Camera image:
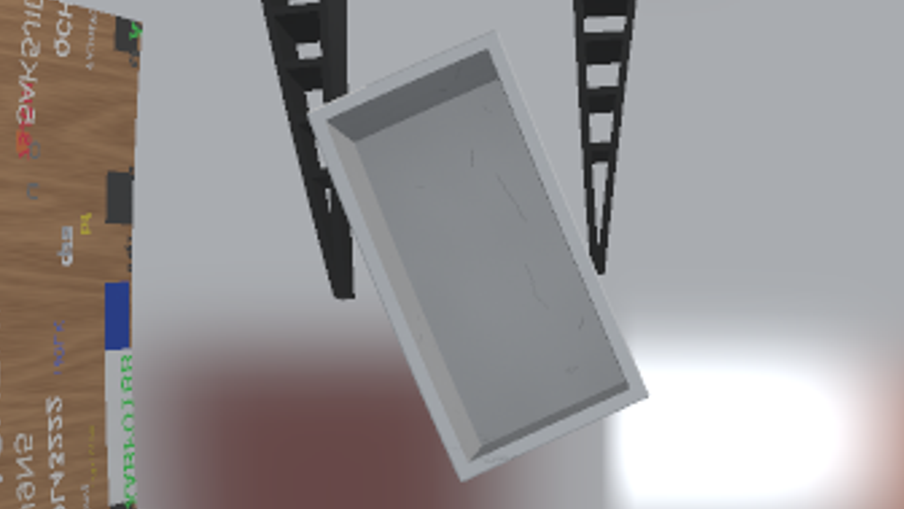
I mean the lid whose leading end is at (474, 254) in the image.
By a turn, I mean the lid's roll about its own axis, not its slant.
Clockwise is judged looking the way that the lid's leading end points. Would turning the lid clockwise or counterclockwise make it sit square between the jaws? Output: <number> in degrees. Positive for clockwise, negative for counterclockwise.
-18.5
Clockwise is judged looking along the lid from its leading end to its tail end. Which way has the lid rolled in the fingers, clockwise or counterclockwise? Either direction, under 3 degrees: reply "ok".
Counterclockwise
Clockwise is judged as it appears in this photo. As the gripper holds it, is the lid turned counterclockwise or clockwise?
Counterclockwise
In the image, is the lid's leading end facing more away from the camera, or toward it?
Toward
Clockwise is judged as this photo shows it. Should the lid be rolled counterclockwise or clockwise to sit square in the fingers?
Clockwise
